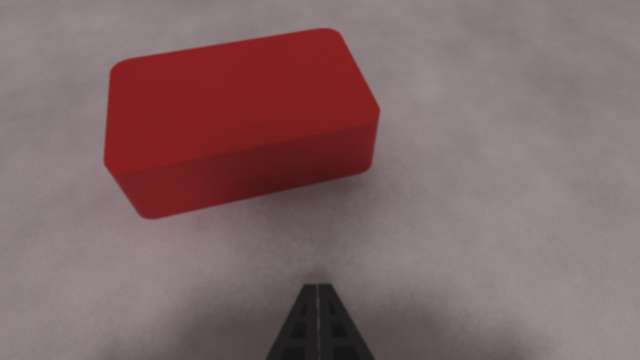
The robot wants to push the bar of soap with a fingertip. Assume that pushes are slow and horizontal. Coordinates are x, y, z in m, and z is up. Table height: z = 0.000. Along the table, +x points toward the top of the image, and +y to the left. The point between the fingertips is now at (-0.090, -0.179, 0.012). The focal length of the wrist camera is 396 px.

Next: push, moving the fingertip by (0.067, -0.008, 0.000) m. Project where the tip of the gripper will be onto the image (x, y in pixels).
(339, 118)

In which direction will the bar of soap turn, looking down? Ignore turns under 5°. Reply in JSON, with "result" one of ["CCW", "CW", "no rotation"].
{"result": "CCW"}
